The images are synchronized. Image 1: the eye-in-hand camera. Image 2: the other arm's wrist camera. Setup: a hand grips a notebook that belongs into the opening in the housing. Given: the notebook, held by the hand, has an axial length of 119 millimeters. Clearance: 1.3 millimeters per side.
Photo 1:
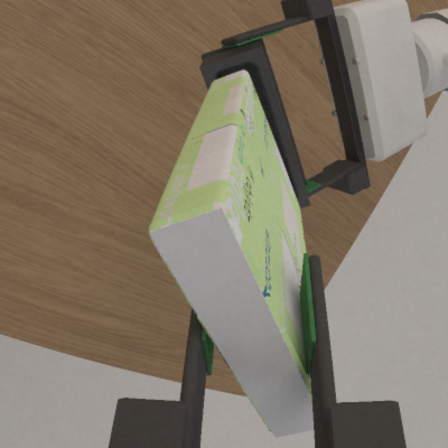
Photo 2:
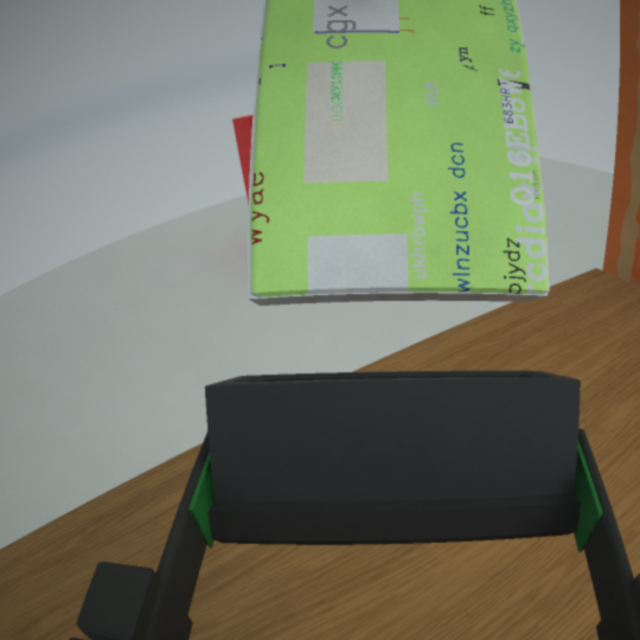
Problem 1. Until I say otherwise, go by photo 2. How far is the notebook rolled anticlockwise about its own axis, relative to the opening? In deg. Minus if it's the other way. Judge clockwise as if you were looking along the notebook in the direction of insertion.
3
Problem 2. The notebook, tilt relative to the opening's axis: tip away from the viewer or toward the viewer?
toward
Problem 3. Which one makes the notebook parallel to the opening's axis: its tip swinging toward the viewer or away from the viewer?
away
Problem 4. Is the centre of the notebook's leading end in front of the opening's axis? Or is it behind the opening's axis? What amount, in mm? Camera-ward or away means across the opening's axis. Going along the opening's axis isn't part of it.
behind, 0.1 mm
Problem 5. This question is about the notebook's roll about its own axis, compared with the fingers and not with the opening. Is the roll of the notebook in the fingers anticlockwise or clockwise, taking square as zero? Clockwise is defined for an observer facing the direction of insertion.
anticlockwise
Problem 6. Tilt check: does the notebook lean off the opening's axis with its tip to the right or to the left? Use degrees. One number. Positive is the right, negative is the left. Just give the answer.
1
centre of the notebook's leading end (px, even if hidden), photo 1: [258, 149]
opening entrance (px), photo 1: [258, 140]
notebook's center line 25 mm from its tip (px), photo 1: [258, 172]
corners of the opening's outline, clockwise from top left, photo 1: [214, 74], [254, 61], [298, 200], [262, 210]
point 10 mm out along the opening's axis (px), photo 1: [259, 147]
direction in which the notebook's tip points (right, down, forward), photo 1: [0.01, -0.57, 0.82]
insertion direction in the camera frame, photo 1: [-0.03, -0.56, 0.83]
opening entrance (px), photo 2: [392, 375]
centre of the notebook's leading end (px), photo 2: [401, 297]
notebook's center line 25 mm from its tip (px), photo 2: [398, 201]
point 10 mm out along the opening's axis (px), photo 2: [392, 334]
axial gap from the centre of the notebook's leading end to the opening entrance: 19.2 mm
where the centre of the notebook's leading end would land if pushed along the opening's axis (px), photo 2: [402, 374]
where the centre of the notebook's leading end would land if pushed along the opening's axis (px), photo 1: [257, 135]
